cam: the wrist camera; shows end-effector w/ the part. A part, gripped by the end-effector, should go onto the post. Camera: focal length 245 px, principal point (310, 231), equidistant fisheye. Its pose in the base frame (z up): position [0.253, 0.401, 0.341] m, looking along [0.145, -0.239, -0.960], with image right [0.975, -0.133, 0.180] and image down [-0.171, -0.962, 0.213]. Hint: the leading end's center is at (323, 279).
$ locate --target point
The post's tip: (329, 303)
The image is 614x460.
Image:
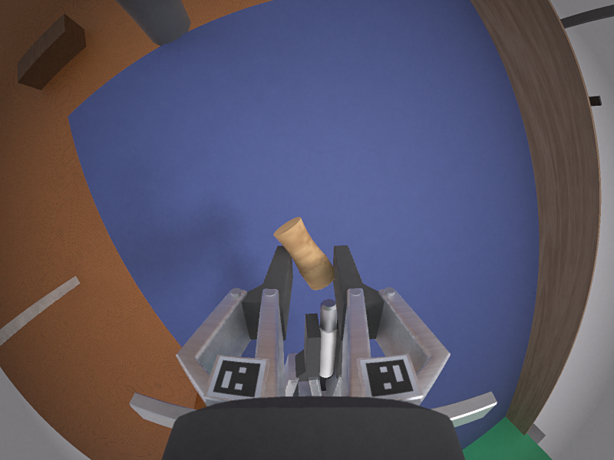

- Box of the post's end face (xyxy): [323, 299, 335, 307]
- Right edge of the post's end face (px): (335, 303)
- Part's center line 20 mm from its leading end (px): (306, 254)
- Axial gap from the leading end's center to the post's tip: 17 mm
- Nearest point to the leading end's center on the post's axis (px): (330, 282)
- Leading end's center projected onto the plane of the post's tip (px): (322, 300)
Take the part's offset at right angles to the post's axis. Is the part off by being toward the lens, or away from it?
Away from the lens, 2 mm.
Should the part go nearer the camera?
Yes
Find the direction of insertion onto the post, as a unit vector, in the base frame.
[-0.09, -0.98, -0.18]
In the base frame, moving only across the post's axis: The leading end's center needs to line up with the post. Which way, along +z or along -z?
+z
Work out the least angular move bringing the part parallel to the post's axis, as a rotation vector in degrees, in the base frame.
[9, 5, -29]
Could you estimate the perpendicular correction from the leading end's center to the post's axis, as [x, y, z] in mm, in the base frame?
[3.3, -0.9, 3.4]
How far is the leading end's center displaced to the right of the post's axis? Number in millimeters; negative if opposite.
-4
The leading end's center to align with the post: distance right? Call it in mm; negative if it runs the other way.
4
